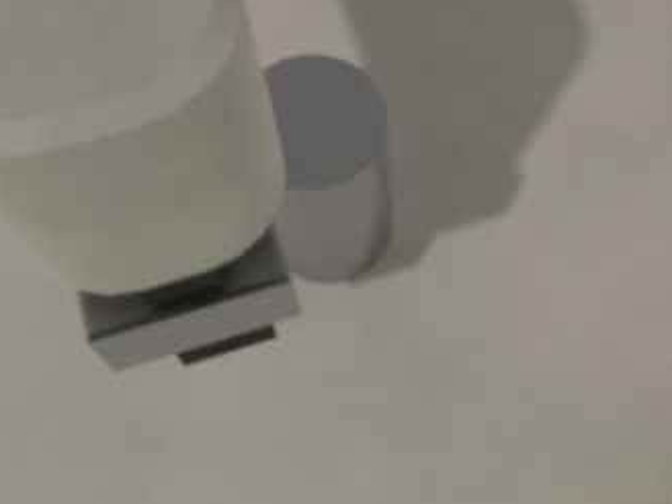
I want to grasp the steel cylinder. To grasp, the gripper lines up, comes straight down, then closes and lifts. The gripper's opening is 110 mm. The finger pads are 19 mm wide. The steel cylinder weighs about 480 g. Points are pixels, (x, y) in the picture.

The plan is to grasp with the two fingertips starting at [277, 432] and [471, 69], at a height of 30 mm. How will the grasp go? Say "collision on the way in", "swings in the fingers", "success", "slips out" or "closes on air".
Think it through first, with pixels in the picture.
Way in: clear.
The fingers overlap it by 30 mm from their tips.
They meet a corner or a slope.
That's too steep for friction to hold.
Answer: slips out
